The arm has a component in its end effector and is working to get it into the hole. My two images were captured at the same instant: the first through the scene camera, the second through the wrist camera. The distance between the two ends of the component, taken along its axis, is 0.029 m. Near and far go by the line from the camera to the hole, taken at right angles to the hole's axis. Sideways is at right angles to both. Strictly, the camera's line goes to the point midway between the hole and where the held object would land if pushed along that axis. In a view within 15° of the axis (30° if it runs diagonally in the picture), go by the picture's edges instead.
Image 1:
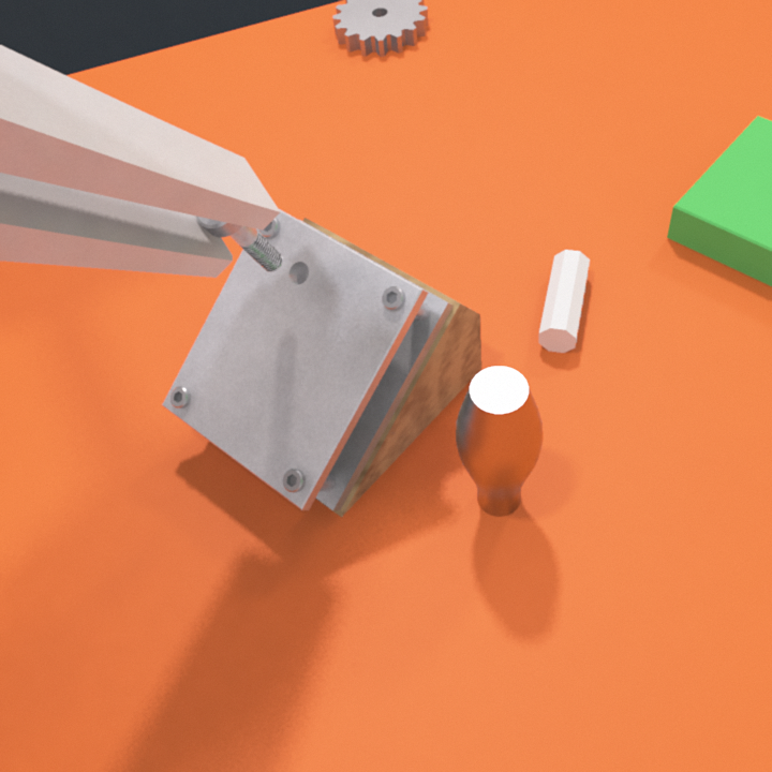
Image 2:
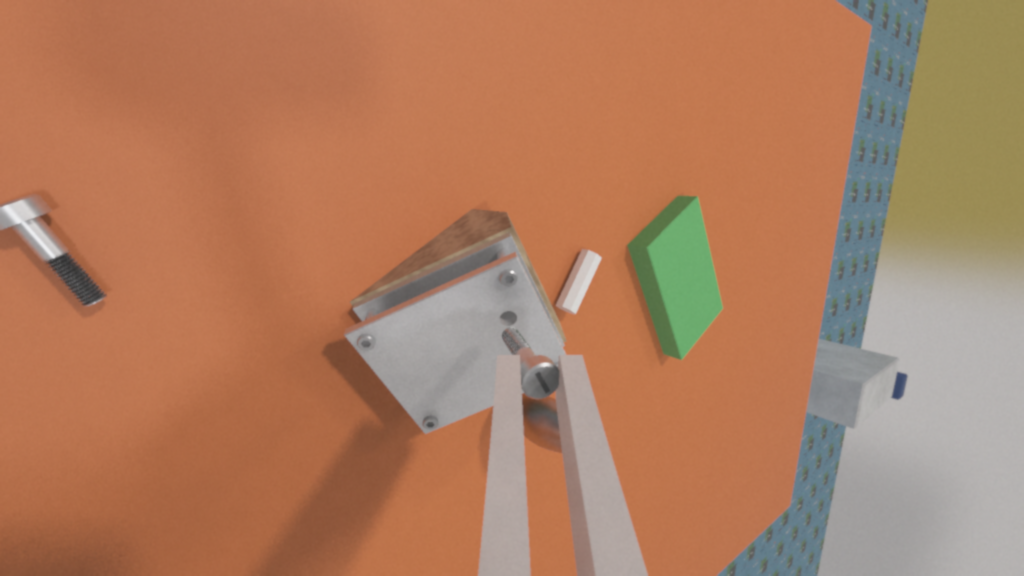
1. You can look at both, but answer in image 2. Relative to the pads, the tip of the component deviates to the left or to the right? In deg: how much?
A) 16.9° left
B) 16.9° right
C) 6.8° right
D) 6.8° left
A

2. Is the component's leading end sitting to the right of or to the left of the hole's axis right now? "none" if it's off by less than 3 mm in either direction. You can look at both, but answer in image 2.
none

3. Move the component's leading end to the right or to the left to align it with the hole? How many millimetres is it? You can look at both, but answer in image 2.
1 mm right

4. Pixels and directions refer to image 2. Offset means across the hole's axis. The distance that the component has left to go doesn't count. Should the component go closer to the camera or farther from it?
Farther

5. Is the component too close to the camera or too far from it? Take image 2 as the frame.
Too close

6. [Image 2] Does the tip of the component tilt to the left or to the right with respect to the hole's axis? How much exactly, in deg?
12.3° left

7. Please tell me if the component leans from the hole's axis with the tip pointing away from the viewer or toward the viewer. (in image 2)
away

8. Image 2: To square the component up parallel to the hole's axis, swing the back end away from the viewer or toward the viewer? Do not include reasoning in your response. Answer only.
away
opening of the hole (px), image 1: [298, 273]
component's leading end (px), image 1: [273, 262]
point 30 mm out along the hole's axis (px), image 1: [233, 244]
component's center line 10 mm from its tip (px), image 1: [254, 244]
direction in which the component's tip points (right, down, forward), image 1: [0.35, 0.34, 0.87]
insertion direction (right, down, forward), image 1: [0.44, 0.12, 0.89]
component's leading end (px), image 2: [509, 334]
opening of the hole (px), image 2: [508, 318]
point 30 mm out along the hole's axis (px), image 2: [519, 375]
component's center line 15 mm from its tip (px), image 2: [525, 357]
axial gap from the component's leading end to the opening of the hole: 11 mm
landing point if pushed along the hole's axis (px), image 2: [506, 316]
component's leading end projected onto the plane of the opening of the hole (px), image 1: [295, 272]
